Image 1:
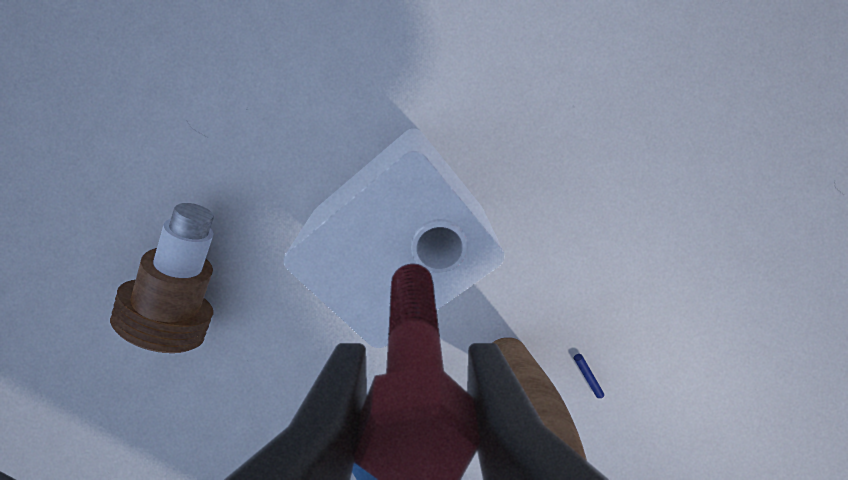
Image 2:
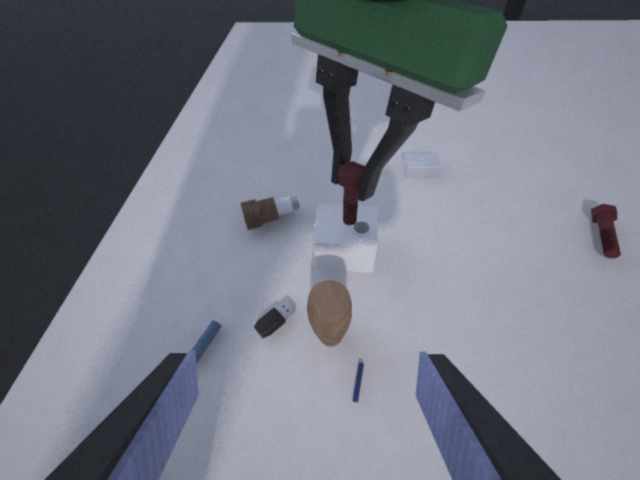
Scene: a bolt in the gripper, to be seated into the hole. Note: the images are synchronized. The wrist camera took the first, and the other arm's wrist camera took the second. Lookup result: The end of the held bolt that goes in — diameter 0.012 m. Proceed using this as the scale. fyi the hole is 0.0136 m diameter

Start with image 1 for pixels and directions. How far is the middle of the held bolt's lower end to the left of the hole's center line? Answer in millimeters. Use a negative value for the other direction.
8.5

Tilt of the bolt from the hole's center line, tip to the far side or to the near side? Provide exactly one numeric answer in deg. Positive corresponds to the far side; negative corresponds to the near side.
-1

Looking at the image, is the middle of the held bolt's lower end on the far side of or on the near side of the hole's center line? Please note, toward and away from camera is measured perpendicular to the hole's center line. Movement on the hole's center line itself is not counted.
far side

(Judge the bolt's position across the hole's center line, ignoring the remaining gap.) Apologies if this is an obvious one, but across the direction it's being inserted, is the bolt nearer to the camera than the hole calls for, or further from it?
further
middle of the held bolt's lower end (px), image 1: [412, 281]
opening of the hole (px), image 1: [439, 248]
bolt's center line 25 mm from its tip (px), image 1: [413, 336]
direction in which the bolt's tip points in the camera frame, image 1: [-0.04, -0.41, 0.91]
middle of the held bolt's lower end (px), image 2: [349, 220]
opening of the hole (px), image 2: [361, 227]
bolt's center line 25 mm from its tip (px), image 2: [350, 199]
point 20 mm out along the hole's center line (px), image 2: [363, 211]
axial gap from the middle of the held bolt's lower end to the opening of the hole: 8.1 mm
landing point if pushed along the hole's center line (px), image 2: [349, 226]
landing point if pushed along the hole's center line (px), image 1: [412, 267]
